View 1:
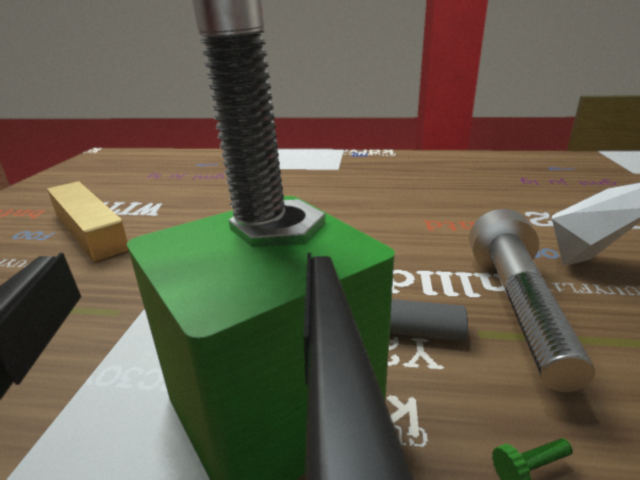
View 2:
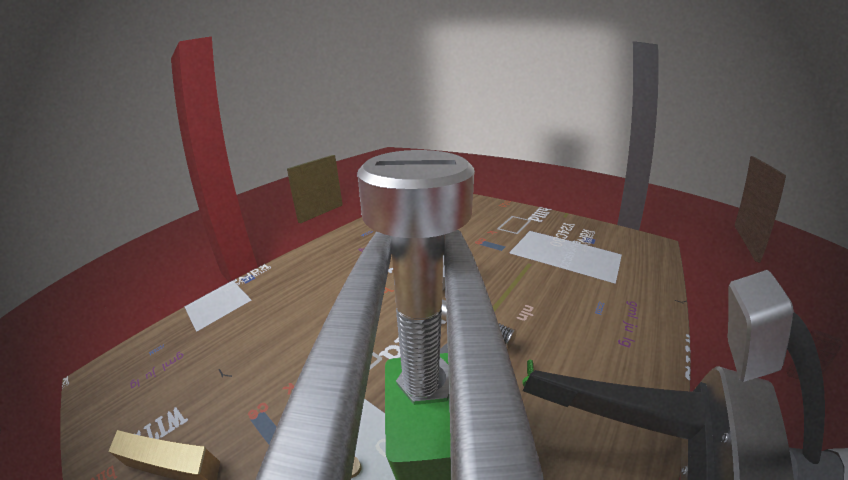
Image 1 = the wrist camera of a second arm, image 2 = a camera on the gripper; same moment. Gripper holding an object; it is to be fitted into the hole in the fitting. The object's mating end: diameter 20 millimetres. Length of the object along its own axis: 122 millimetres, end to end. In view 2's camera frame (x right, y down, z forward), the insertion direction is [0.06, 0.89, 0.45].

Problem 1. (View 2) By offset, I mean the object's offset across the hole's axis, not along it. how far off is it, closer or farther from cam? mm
closer, 5.2 mm
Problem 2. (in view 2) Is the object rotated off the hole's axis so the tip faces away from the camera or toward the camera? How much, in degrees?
3.8 degrees away
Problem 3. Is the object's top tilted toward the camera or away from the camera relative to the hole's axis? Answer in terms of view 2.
Toward
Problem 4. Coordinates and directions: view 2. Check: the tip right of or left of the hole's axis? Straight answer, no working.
Left
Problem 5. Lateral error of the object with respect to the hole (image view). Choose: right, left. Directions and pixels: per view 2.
Left
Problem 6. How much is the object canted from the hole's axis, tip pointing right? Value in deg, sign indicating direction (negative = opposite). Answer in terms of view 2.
-2.4
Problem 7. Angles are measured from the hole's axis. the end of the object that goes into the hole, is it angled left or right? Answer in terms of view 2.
left
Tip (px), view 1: (259, 214)
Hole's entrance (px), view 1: (277, 216)
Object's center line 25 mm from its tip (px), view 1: (250, 150)
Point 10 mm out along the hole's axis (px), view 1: (275, 191)
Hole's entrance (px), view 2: (427, 377)
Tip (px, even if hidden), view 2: (421, 384)
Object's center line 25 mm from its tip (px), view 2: (420, 357)
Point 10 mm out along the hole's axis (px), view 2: (426, 366)
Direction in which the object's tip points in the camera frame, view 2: [0.01, 0.86, 0.51]
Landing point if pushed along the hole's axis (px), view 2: (421, 385)
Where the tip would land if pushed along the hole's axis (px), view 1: (260, 216)
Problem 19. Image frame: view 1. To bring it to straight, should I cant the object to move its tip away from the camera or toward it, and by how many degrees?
Tip toward the camera, 3.8°
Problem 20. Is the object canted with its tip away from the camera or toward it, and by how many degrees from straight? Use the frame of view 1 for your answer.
Tip away from the camera, 3.8°
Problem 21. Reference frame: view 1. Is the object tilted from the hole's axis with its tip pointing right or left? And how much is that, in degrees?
2.3 degrees right
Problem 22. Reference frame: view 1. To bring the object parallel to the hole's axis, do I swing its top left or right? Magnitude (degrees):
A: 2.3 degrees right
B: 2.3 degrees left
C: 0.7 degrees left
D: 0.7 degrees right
A
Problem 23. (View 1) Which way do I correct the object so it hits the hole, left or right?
right
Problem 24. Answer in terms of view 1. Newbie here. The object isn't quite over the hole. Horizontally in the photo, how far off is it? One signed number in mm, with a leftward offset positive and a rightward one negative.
+6.4 mm
